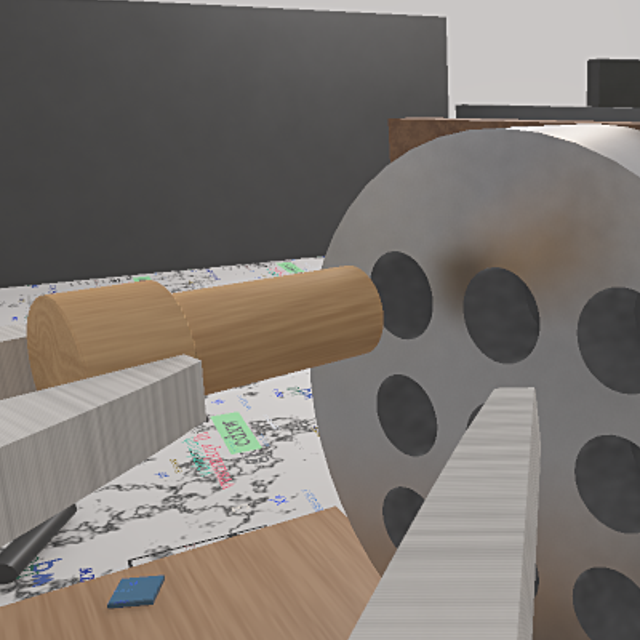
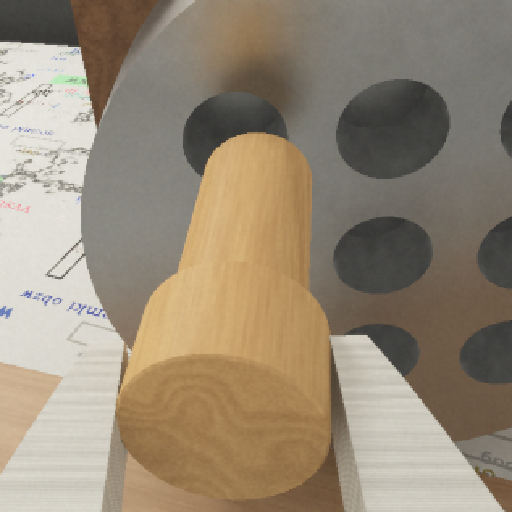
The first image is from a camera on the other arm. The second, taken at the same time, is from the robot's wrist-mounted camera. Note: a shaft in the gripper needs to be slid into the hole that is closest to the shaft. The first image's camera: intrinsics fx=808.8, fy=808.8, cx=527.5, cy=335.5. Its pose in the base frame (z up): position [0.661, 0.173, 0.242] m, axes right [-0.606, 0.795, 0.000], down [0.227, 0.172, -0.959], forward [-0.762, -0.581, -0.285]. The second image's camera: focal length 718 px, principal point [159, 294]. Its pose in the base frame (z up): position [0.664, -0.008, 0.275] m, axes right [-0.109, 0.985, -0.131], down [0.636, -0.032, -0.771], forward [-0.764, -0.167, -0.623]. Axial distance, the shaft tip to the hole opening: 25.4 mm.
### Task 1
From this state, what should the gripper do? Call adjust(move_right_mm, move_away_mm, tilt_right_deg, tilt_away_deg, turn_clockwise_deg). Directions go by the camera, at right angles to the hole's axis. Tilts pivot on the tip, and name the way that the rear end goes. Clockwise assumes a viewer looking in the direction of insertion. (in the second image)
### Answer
adjust(-6.4, 2.0, 4, 1, 0)
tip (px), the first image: [354, 310]
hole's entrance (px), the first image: [400, 295]
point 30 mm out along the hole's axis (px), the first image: [328, 314]
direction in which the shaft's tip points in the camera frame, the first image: [0.66, -0.19, 0.73]
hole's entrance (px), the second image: [234, 141]
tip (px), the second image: [257, 182]
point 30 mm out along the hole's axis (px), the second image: [231, 197]
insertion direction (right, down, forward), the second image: [0.11, -0.64, 0.76]
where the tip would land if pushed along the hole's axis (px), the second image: [257, 135]
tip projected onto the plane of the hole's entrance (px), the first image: [414, 294]

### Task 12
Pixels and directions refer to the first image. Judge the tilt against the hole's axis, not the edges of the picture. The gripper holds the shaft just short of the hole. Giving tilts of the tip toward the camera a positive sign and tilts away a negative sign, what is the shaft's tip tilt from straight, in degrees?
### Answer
+3°
